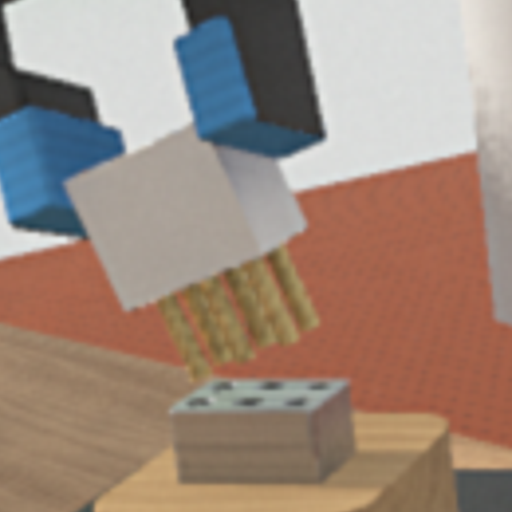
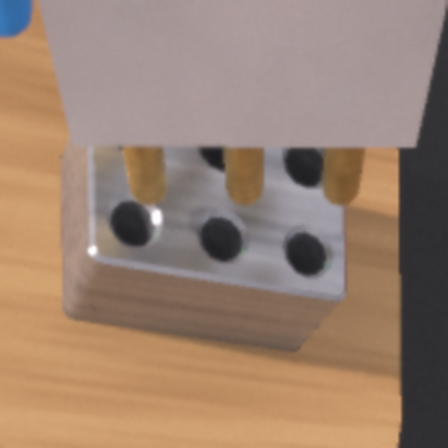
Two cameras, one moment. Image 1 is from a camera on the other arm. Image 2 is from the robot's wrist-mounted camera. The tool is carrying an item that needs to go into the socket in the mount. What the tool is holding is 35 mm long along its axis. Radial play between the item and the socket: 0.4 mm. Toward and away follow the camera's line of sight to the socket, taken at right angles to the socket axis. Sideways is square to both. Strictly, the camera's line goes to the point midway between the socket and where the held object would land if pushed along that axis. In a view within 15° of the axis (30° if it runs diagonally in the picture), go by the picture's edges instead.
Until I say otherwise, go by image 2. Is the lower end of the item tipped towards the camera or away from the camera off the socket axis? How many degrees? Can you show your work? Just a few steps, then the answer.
Lower end at [244, 137]
10 mm back along its center line: [243, 63]
If it were straight, that would be at [286, 65]
The difference has a component of 21.4 px towards the camera
At about 11.73 px/mm, that's 21.4 / 11.73 = 1.8 mm
Its back end leans asin(1.8 / 10) = 10° that way, so its lower end points away from the camera
Final answer: away, 10 deg
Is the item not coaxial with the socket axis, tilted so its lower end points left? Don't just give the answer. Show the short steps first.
Lower end at [244, 137]
10 mm back along its center line: [243, 63]
If it were straight, that would be at [286, 65]
The difference has a component of 38.5 px left
At about 14.04 px/mm, that's 38.5 / 14.04 = 2.7 mm
Its back end leans asin(2.7 / 10) = 16° that way, so its lower end points right
Final answer: no
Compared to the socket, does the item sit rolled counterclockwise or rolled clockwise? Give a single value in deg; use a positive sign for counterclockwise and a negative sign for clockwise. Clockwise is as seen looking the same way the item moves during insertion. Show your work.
Across its lower end, its midline runs from [134, 137] to [353, 138]
Matched to the socket, that would run from [134, 137] to [353, 138]
So it's rolled about 0°
Final answer: 0
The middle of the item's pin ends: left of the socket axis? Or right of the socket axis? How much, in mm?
left, 0.7 mm
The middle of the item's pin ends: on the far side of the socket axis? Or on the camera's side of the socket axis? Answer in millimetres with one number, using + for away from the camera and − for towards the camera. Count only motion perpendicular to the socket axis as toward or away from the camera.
0.9
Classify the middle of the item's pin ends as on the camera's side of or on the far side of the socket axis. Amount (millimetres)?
far side, 0.9 mm
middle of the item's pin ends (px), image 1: [256, 352]
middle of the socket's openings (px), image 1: [259, 393]
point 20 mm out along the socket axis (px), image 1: [243, 266]
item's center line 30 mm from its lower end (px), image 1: [172, 172]
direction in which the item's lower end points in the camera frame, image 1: [0.41, 0.91, 0.11]
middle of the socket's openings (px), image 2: [222, 190]
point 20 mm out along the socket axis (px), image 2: [307, 50]
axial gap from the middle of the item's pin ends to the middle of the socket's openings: 6.2 mm
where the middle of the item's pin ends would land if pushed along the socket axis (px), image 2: [221, 177]
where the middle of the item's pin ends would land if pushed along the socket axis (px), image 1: [261, 391]
